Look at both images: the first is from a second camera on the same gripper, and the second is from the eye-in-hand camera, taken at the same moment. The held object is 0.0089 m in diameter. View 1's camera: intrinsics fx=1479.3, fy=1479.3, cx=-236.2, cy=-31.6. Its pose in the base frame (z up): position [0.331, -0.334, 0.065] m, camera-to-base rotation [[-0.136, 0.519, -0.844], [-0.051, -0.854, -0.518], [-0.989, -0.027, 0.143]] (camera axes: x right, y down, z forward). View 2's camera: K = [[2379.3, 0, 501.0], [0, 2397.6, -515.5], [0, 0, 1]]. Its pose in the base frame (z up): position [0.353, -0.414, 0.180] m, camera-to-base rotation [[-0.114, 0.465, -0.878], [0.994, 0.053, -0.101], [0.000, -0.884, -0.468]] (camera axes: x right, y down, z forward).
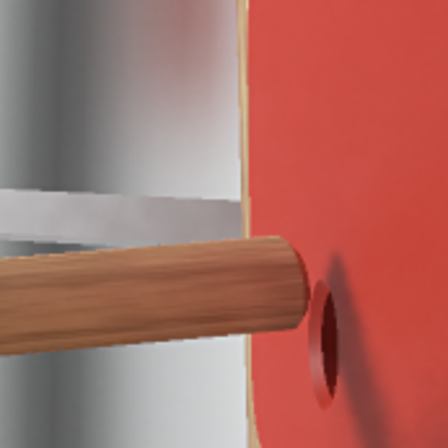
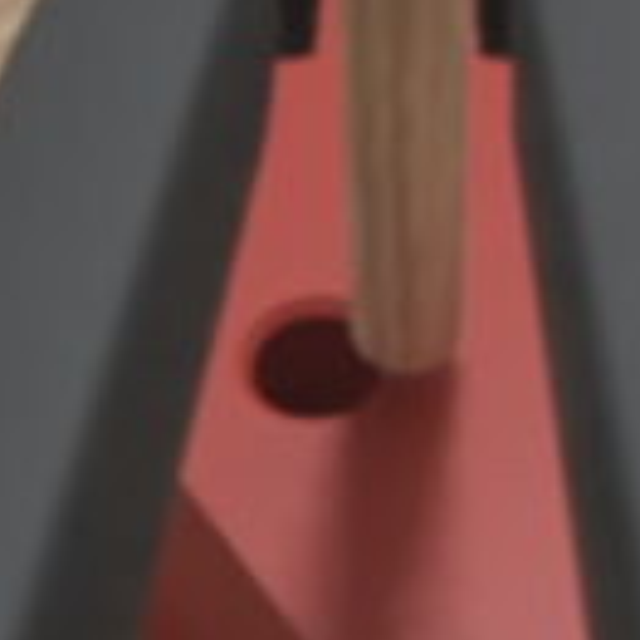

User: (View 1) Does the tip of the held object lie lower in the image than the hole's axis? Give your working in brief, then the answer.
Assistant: Leading end at (293, 281), hole at (322, 344)
Gap along the axis ≈ 3.6 mm
Pushed straight in, it lands at (332, 283)
Its miss has a component of 60.9 px toward the top of the picture
Scale that way ≈ 10.58 px/mm
Offset = 60.9 / 10.58 = 5.8 mm
Final answer: no

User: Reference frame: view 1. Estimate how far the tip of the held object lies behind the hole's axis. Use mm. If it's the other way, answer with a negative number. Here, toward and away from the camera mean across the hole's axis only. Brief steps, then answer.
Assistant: View 1: leading end at (293, 281), hole at (322, 344)
View 2: leading end at (407, 326), hole at (315, 356)
Let g be the gap along the axis, d the offset away from view 1's camera, and s the offset downward in view 1
s ≈ -5.8 mm
In view 1 it looks 2.5 mm out along the axis: 0.98 g + 0.22 d = 2.5
In view 2 it looks 7.3 mm across the axis (right is positive): -0.51 d - 0.86 s = 7.3
Solving: g = 3.6 mm, d = -4.5 mm
Final answer: -4.5

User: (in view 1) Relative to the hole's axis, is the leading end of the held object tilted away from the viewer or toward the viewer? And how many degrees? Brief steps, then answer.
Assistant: If it were straight, the held object would be seen about 78° from end-on
It's seen about 66° from end-on
Its rear end leans 78 - 66 = 12° toward the viewer, so its leading end points away from the viewer
Final answer: away, 12°

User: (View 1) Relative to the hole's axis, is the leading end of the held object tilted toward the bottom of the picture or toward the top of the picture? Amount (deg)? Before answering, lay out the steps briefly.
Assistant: Leading end at (293, 281)
20 mm back along its center line: (92, 299)
If it were straight, that would be at (81, 269)
The difference has a component of 29.0 px toward the bottom of the picture
At about 10.58 px/mm, that's 29.0 / 10.58 = 2.7 mm
Its rear end leans asin(2.7 / 20) = 8° that way, so its leading end points toward the top of the picture
Final answer: up, 8°
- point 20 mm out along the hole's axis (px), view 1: (113, 331)
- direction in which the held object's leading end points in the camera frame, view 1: [0.99, -0.06, 0.10]
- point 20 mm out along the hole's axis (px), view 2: (306, 166)
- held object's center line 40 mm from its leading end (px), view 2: (404, 29)
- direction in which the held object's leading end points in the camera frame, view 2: [-0.02, 0.73, 0.68]
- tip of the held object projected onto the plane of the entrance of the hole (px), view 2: (408, 358)

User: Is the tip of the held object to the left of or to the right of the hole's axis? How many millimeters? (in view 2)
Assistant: right, 7.3 mm

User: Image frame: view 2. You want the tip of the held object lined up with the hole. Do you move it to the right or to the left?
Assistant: left
